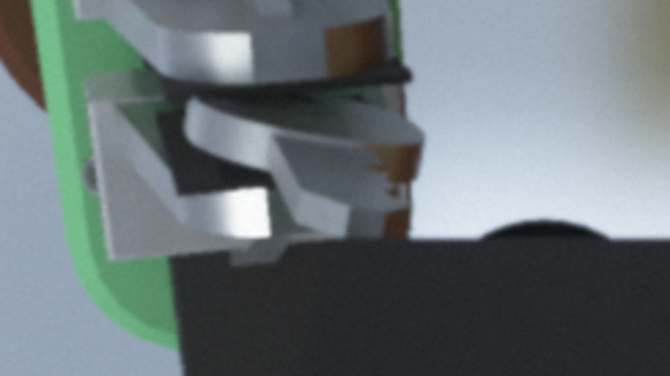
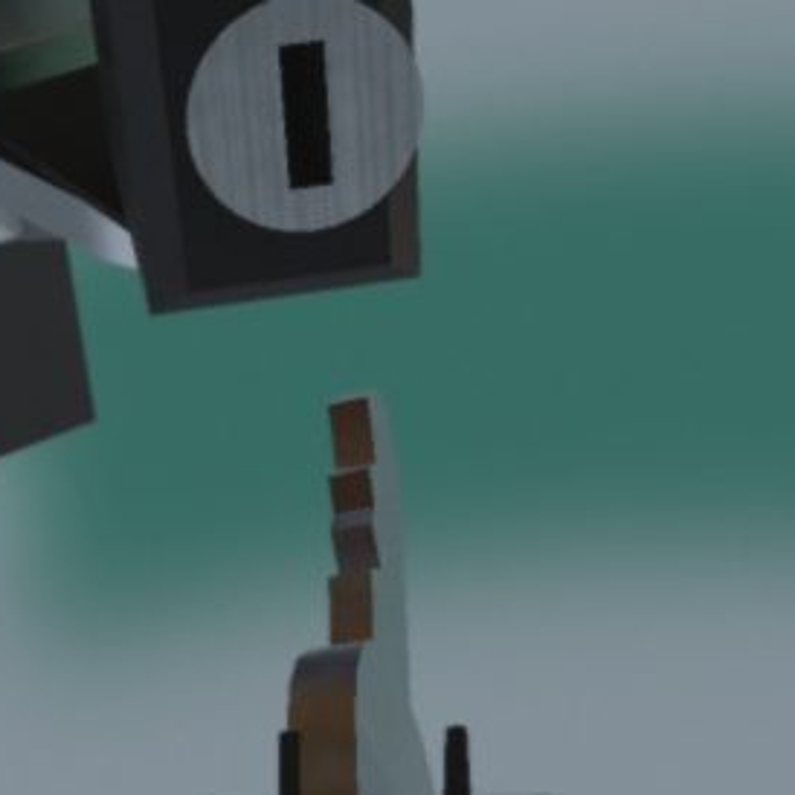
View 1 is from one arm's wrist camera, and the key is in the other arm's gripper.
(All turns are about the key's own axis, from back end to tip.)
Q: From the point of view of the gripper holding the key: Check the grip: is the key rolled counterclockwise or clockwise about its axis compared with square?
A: Counterclockwise

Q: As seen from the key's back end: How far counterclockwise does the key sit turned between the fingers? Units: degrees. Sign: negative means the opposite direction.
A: 14

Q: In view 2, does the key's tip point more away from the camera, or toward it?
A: Away
